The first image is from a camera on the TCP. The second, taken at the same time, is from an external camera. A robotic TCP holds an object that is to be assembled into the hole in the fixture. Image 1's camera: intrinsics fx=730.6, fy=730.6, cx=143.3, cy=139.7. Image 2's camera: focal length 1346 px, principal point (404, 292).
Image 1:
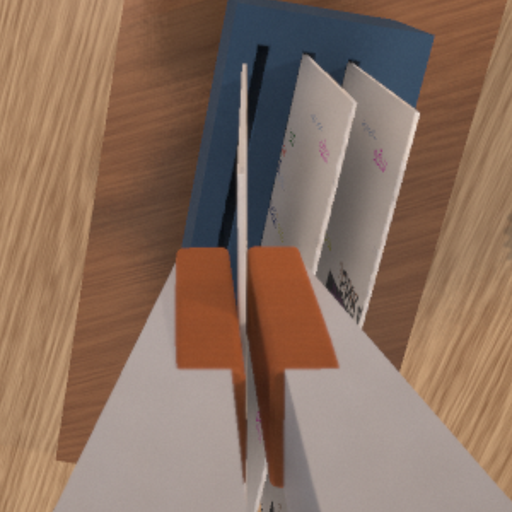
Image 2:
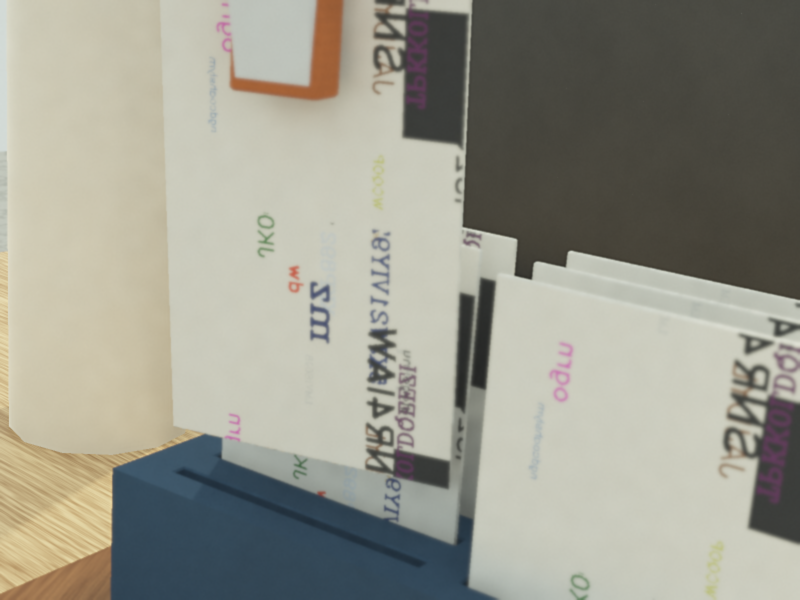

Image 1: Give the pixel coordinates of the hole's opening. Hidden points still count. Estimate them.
(241, 154)

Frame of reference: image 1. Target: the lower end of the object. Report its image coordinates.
(244, 175)

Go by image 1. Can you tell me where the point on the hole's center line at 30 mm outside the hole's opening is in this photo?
(251, 193)

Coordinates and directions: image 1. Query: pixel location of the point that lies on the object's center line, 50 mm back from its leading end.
(243, 261)

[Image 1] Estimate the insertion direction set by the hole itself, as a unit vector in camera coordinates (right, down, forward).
[0.06, -0.26, 0.96]

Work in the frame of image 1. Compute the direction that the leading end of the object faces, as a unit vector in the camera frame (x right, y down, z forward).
[0.14, -0.25, 0.96]

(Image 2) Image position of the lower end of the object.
(306, 456)

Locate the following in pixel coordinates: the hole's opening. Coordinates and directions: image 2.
(293, 513)

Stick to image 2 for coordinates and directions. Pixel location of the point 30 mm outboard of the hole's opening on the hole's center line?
(302, 352)

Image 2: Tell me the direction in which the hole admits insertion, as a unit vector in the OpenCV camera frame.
[-0.07, 0.96, 0.26]

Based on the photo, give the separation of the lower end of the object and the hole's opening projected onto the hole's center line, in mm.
11.4 mm

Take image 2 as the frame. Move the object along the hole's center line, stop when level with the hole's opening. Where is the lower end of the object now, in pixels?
(303, 516)

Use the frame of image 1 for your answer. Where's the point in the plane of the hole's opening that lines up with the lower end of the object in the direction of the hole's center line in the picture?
(241, 161)

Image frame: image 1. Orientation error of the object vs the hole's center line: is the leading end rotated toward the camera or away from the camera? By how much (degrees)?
away, 2°

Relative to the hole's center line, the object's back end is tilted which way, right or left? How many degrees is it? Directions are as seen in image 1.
left, 4°

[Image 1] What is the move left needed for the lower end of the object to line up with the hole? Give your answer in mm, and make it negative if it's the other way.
-0.5

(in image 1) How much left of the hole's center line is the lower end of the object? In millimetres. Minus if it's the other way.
0.5

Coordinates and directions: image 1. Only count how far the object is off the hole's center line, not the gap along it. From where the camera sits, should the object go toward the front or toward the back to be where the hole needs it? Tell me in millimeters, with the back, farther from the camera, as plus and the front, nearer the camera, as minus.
-1.9 mm

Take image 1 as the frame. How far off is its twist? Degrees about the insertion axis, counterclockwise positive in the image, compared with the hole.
+11
